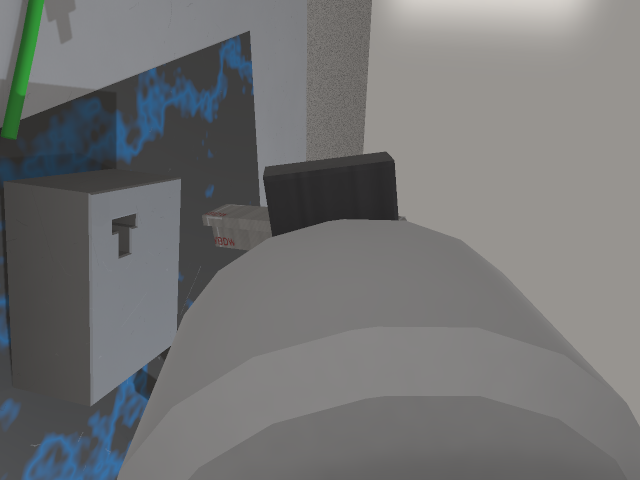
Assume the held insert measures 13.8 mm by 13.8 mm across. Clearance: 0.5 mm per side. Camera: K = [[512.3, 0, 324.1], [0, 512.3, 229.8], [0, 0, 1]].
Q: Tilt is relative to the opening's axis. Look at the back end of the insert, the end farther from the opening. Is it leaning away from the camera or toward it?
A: Toward it
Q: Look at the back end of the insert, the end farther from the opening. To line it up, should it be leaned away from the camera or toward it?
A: Away
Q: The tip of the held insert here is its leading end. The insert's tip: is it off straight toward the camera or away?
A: Away, by 18.4°.
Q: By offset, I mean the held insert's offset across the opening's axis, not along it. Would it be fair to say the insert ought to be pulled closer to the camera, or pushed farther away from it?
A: pulled
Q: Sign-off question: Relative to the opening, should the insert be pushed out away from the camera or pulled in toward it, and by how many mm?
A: In toward the camera, 9.1 mm
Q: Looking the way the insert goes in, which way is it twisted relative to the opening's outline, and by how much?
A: Counterclockwise, 11.2°
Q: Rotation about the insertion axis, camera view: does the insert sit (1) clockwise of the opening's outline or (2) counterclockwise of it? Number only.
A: 2
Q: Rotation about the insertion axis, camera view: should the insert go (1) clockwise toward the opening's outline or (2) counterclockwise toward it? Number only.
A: 1
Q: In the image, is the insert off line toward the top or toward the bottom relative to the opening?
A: Toward the top
